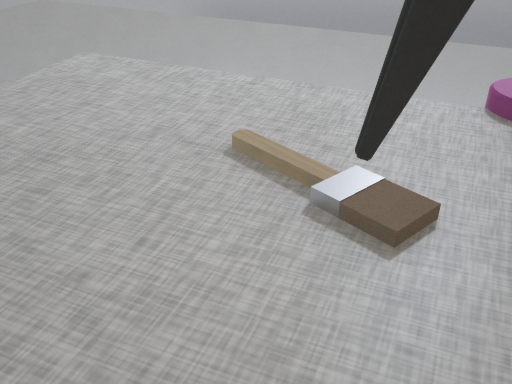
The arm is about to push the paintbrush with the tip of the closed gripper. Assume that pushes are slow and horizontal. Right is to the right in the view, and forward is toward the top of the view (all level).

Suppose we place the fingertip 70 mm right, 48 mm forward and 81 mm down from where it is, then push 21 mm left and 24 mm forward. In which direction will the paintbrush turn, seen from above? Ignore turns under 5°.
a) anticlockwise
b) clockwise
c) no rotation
c
